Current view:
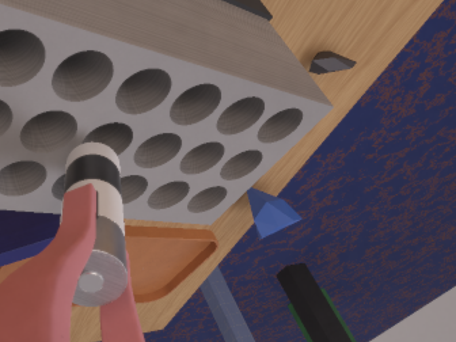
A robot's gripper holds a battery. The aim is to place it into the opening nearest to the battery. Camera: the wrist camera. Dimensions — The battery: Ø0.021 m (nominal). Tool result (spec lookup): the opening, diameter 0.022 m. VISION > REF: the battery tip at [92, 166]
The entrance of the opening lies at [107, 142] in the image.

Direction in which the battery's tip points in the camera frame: [0.00, -0.55, 0.83]
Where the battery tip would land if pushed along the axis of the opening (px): [86, 151]
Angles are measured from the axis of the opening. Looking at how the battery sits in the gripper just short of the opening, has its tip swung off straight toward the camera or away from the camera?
Its tip has swung 28° away from the camera.
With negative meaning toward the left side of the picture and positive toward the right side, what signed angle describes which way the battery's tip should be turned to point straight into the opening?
-10°
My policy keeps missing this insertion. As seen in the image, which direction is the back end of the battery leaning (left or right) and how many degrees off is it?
Left, 10 degrees
